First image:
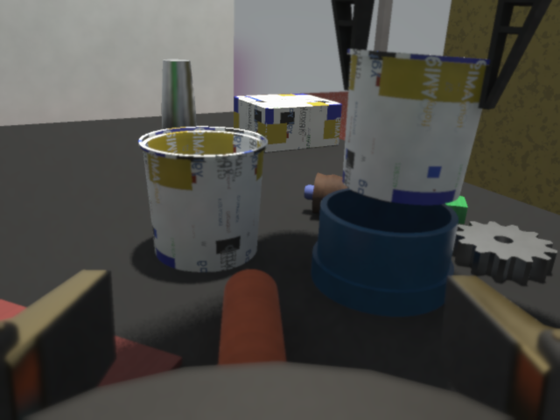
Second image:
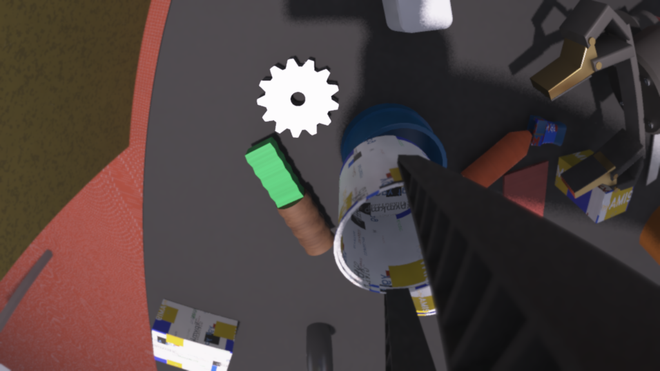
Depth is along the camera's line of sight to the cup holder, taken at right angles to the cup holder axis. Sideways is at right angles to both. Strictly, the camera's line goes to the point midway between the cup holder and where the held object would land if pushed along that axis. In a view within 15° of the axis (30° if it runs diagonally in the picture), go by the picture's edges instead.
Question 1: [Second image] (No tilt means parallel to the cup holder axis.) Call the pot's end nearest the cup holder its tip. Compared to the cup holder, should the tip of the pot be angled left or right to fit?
Left.
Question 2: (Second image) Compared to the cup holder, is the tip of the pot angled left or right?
Right.
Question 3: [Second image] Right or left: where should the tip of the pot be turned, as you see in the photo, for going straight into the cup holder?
left
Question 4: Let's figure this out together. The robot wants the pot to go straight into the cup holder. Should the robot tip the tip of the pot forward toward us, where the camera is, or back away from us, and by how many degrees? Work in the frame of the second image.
Forward toward us, 2 degrees.
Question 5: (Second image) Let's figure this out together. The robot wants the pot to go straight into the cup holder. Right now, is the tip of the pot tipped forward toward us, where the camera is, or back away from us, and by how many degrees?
Back away from us, 2 degrees.
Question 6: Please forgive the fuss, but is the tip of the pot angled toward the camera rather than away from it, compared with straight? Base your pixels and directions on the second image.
No
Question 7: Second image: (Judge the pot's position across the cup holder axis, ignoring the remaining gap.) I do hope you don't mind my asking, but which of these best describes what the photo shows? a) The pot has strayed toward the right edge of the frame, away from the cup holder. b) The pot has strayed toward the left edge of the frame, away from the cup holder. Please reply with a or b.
b
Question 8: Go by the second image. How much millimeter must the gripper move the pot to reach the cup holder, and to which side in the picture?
9.0 mm to the right
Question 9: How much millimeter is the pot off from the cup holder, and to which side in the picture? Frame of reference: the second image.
9.0 mm to the left
